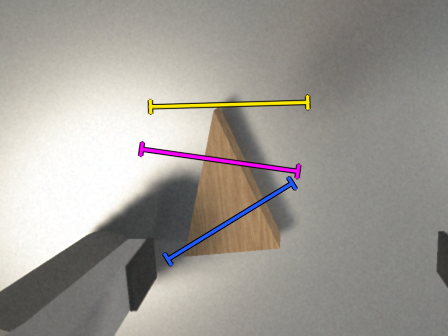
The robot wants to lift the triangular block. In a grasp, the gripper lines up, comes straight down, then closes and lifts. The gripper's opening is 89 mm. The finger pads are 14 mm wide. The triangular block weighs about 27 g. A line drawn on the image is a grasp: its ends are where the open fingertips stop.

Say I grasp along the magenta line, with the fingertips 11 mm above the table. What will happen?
It's held firmly, and lifts cleanly.
